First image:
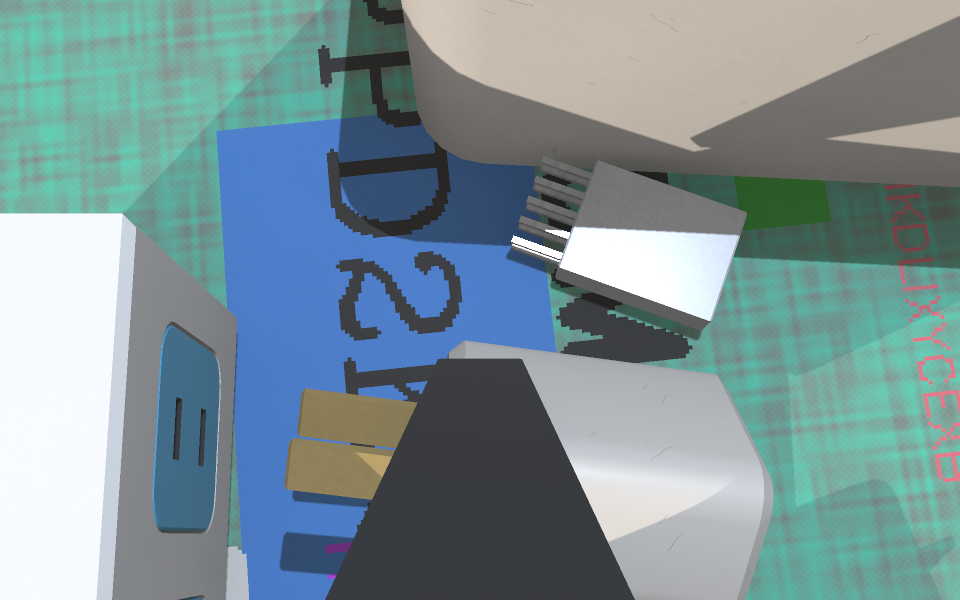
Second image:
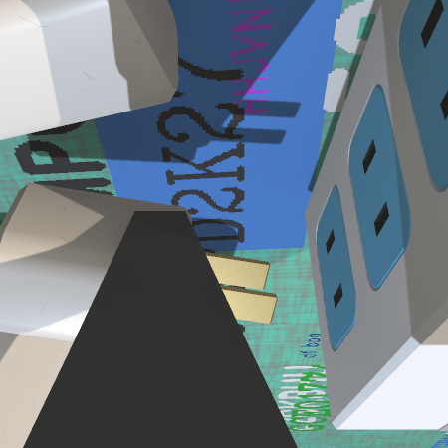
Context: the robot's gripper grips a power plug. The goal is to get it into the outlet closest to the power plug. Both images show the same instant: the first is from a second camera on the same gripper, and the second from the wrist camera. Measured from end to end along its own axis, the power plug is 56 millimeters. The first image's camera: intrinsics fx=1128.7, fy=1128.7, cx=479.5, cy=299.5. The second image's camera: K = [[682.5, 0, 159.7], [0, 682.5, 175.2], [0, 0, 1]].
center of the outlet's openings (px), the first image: (190, 433)
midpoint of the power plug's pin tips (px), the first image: (293, 436)
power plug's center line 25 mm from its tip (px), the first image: (491, 461)
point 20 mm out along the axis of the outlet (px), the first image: (344, 433)
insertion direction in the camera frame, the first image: [-1.00, 0.00, 0.00]
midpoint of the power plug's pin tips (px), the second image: (270, 291)
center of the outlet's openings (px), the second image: (333, 268)
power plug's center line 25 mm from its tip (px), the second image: (153, 273)
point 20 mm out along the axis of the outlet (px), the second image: (241, 268)
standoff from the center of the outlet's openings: 14.3 mm
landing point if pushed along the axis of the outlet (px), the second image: (338, 291)
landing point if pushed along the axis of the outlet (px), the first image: (178, 436)

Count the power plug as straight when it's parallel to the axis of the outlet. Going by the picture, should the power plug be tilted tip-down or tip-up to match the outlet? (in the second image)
tip-up

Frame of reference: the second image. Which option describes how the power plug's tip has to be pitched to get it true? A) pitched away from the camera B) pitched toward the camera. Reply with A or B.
B

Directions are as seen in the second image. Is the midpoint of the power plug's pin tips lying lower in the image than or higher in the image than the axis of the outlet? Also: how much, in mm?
5.0 mm lower

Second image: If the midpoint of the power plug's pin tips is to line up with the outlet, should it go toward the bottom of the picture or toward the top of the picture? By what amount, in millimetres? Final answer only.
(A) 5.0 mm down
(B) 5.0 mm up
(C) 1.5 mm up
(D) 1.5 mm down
B

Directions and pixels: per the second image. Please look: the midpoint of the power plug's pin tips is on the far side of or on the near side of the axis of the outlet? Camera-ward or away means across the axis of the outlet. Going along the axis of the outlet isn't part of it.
near side

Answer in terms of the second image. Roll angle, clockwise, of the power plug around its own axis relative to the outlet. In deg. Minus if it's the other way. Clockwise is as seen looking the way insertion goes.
-34.8

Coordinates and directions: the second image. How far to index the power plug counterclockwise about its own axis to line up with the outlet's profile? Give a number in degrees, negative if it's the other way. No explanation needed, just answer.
-34.8

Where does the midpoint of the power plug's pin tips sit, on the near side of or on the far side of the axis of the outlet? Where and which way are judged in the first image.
near side

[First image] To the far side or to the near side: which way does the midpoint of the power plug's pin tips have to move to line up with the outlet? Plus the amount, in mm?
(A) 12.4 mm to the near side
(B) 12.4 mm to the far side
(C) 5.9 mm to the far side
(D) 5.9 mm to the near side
C
